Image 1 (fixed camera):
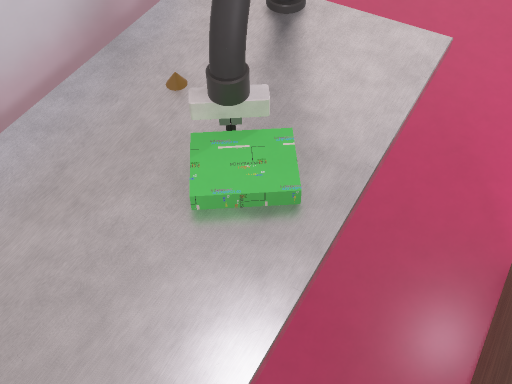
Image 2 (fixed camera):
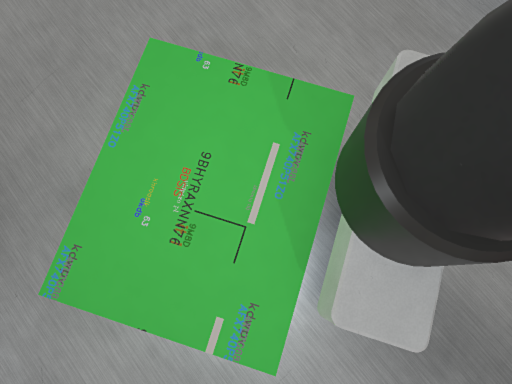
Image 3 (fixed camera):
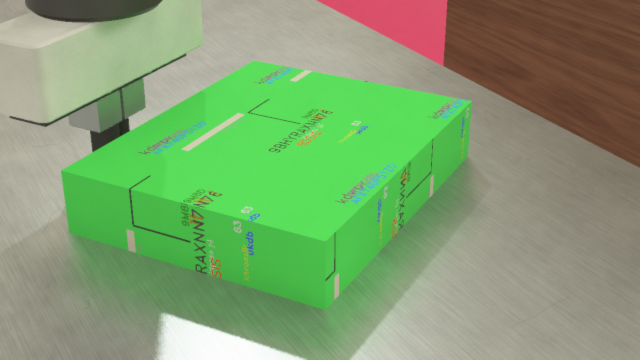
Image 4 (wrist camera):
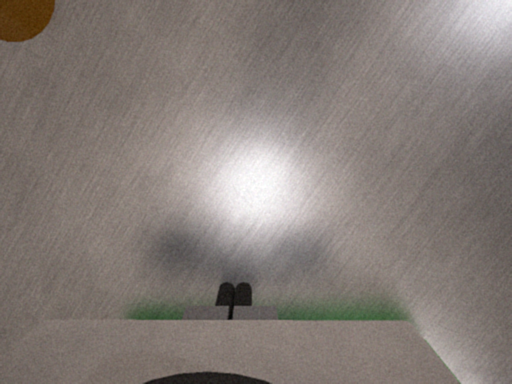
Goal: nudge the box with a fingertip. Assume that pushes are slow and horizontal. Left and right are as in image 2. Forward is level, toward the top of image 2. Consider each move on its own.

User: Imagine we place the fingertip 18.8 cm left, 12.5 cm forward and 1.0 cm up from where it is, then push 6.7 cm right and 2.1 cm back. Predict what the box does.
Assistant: It slides, and turns clockwise by about 10° (seen from above).

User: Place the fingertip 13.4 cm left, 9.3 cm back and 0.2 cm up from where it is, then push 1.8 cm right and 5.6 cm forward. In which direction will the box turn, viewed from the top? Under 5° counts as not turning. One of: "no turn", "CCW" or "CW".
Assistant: no turn

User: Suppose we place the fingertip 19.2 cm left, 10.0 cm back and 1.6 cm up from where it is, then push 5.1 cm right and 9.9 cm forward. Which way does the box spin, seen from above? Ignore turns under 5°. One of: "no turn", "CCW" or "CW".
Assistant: CW
